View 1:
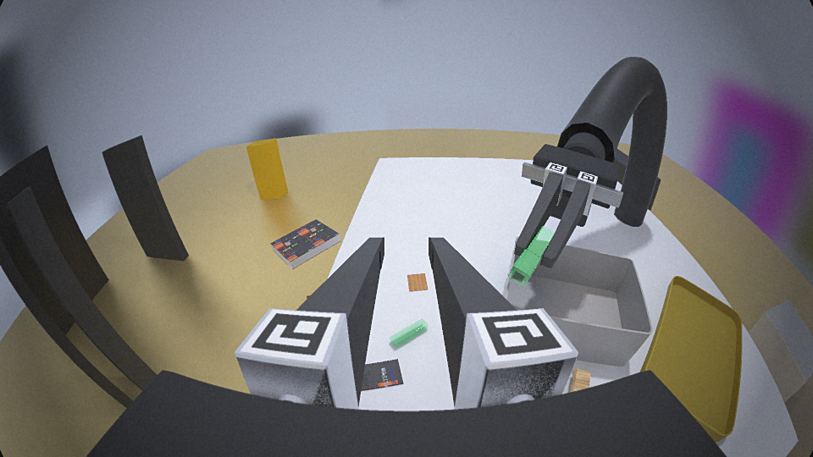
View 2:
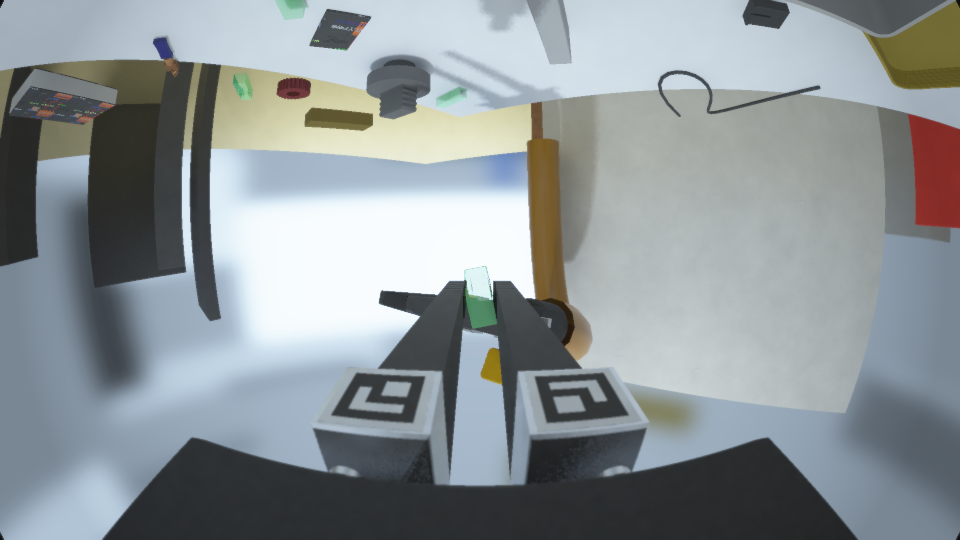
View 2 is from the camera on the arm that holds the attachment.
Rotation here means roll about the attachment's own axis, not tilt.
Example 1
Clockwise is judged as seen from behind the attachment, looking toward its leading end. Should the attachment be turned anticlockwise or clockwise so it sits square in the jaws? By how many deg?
Clockwise, 11 deg
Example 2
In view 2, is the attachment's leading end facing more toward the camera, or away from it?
Away
